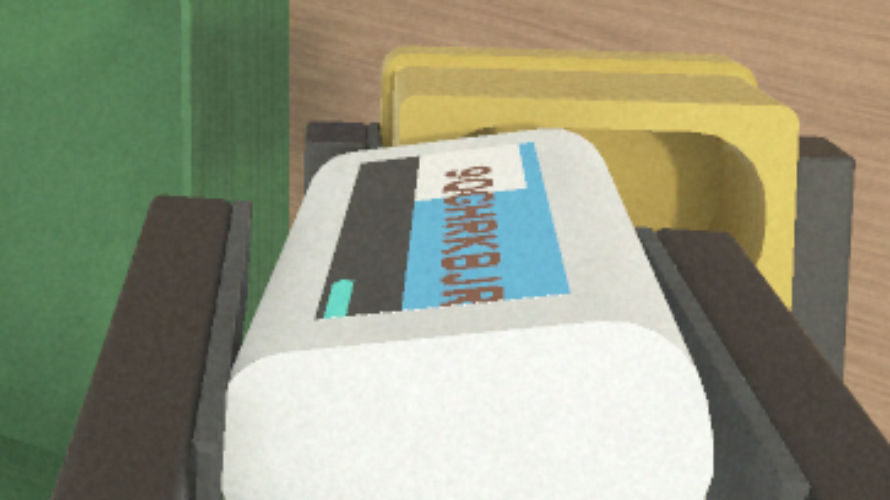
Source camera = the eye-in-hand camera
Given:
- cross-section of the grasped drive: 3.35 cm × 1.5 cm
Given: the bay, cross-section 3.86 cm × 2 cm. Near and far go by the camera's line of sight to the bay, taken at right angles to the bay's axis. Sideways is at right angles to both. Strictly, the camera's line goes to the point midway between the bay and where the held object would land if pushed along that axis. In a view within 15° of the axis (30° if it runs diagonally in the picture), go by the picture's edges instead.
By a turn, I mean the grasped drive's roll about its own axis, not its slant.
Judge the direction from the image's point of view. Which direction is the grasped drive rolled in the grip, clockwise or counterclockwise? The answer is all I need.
Counterclockwise

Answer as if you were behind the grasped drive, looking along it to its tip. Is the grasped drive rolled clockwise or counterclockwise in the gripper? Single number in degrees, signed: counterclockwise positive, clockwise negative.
13

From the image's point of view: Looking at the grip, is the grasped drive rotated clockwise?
No
